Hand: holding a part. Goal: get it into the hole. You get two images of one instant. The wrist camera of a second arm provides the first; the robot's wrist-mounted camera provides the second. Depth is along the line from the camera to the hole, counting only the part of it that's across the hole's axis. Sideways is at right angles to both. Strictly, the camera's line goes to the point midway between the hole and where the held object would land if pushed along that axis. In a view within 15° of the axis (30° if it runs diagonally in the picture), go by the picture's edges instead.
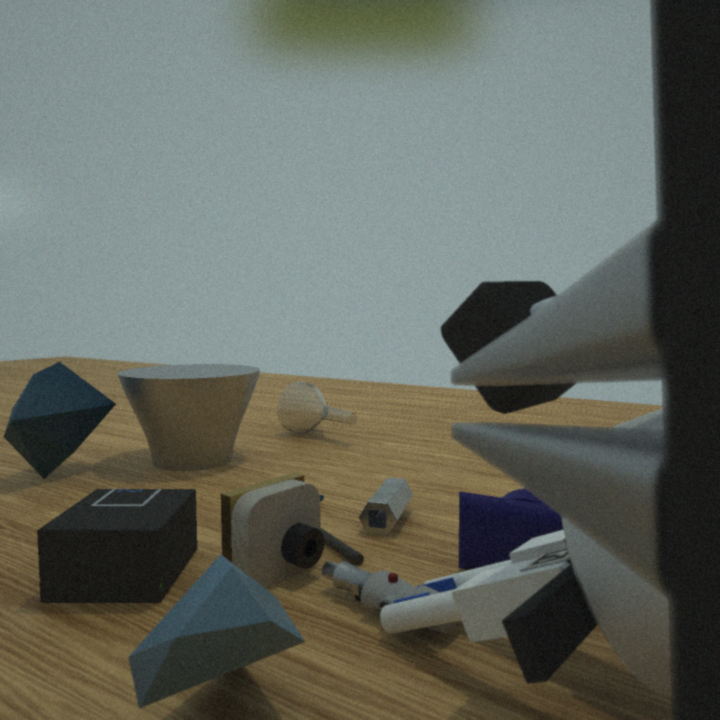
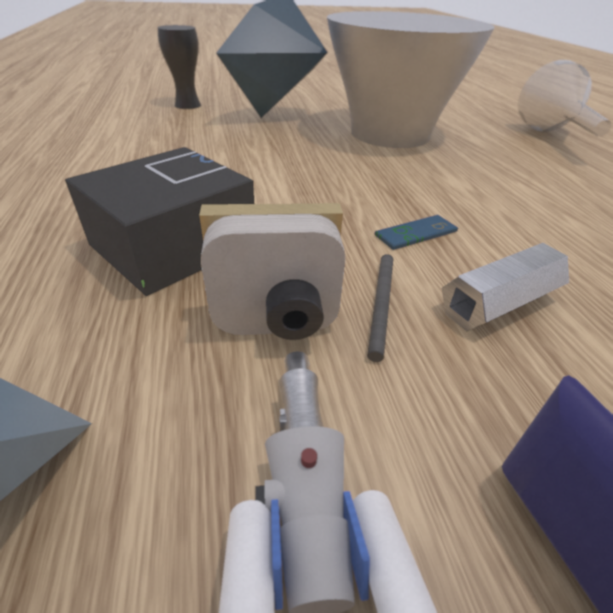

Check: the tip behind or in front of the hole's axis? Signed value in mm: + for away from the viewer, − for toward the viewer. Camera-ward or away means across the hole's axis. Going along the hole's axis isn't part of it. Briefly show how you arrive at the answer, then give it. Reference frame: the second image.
The second image: tip at (296, 359), hole at (295, 320)
The first image: tip at (327, 569), hole at (310, 548)
Let g be the gap along the axis, d the offset away from the second image's camera, and s the offset to the right in the second image
s ≈ -0.9 mm
In the second image it looks 12.0 mm out along the axis: 0.68 g + 0.73 d = 12.0
In the first image it looks 6.1 mm across the axis (down is positive): 0.82 d - 0.57 s = 6.1
Solving: g = 10.3 mm, d = 6.8 mm
Answer: 6.8
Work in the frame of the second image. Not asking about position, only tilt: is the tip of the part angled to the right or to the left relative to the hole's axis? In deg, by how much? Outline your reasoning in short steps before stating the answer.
Tip at (296, 359)
50 mm back along its center line: (313, 529)
If it were straight, that would be at (313, 529)
The difference has a component of 0.0 px to the right
At about 4.53 px/mm, that's 0.0 / 4.53 = 0.0 mm
Its rear end leans asin(0.0 / 50) = 0° that way
Answer: 0°
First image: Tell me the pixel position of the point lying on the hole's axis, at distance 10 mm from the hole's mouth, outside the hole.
(326, 554)
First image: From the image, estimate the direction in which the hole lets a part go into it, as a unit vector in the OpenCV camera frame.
[-0.76, -0.06, 0.65]
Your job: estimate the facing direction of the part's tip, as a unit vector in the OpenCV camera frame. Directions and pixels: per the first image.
[-0.76, -0.06, 0.65]
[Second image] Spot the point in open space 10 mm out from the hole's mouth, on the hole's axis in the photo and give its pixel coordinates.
(297, 343)
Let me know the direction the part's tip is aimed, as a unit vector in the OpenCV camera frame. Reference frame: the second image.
[-0.09, -0.65, 0.75]
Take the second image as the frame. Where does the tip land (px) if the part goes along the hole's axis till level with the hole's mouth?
(294, 335)
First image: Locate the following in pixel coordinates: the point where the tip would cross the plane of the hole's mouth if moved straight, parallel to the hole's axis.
(310, 563)
